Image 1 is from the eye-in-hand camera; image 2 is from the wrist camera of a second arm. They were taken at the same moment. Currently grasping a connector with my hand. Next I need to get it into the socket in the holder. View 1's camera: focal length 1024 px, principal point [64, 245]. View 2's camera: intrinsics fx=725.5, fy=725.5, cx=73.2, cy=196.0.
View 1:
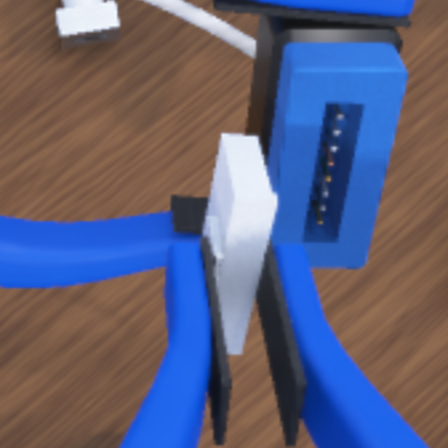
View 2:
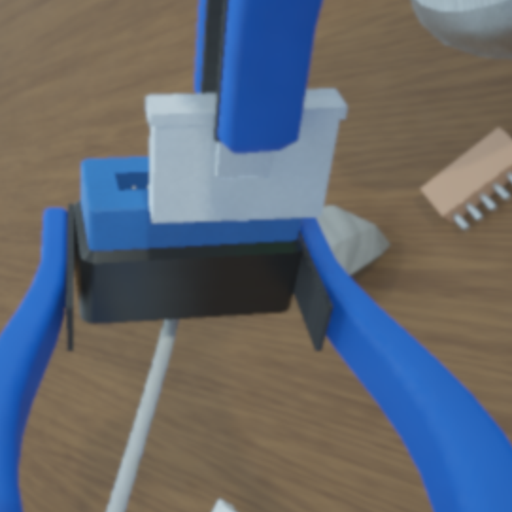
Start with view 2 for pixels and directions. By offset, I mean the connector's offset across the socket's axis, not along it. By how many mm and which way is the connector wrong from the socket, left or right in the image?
8.2 mm right
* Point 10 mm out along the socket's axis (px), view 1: [343, 211]
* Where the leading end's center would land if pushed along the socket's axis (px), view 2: [229, 234]
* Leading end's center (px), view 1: [224, 206]
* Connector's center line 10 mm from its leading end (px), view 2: [238, 159]
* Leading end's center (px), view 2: [233, 211]
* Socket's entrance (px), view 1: [331, 176]
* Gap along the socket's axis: 4.8 mm
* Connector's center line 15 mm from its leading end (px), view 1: [234, 260]
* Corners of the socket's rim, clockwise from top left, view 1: [325, 103], [364, 103], [336, 243], [301, 242]
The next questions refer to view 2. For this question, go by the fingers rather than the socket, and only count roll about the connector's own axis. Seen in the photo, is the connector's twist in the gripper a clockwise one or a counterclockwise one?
It's a clockwise twist.
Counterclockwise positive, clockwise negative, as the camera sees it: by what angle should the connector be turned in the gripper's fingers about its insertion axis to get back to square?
5°
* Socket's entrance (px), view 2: [189, 178]
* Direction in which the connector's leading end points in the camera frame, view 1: [0.03, -0.57, 0.82]
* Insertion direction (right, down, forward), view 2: [0.00, 0.83, 0.56]
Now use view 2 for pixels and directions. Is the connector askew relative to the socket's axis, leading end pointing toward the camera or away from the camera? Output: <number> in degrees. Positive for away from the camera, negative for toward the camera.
1
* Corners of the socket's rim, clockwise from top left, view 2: [114, 173], [256, 166], [266, 183], [118, 190]
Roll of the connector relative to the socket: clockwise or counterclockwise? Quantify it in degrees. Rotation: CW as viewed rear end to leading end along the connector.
5° clockwise
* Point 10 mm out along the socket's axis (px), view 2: [194, 131]
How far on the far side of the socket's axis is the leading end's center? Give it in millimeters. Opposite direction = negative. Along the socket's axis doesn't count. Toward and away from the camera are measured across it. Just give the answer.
-16.1
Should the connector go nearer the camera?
No
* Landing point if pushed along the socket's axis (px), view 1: [221, 189]
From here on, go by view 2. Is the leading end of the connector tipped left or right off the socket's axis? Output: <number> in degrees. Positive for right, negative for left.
2
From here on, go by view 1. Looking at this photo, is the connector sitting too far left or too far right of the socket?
It's sitting too far left.
